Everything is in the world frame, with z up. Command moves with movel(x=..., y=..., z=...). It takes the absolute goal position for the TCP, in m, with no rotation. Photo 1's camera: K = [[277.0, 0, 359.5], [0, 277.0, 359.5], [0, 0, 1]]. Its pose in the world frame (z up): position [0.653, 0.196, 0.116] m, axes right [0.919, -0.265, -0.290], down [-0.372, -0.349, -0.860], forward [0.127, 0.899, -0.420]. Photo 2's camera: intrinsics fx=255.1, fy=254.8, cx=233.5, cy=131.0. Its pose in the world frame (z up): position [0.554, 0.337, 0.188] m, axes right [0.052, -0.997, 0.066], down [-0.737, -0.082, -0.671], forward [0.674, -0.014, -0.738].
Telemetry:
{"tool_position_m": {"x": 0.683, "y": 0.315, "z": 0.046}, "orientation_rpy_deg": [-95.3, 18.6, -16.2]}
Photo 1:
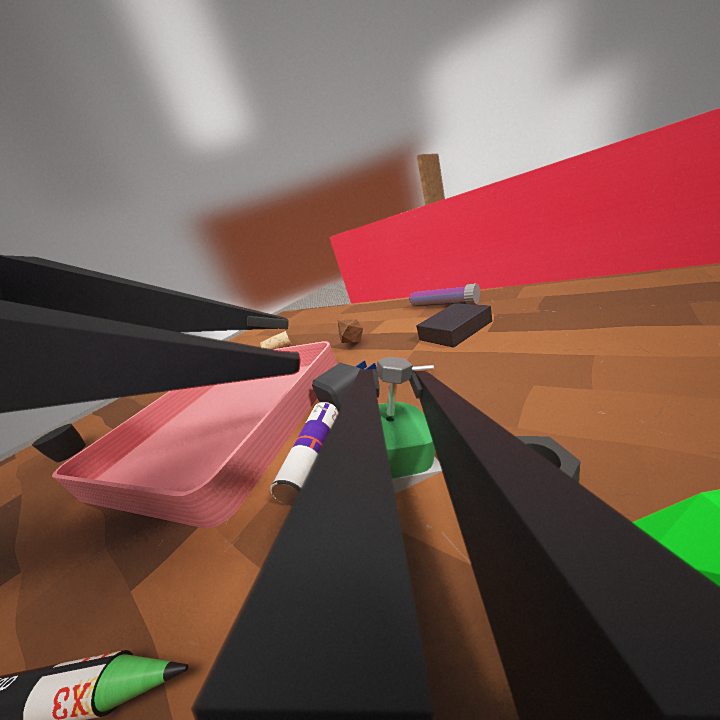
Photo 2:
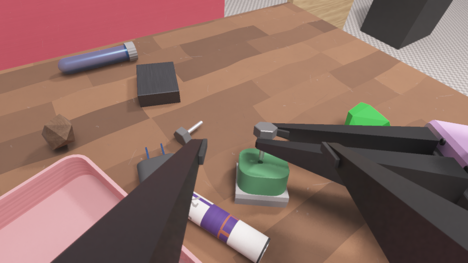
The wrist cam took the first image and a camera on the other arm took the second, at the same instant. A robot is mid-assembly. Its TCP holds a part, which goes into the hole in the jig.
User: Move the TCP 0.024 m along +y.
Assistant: movel(x=0.683, y=0.339, z=0.046)
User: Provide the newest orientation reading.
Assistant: [-95.3, 18.6, -16.2]
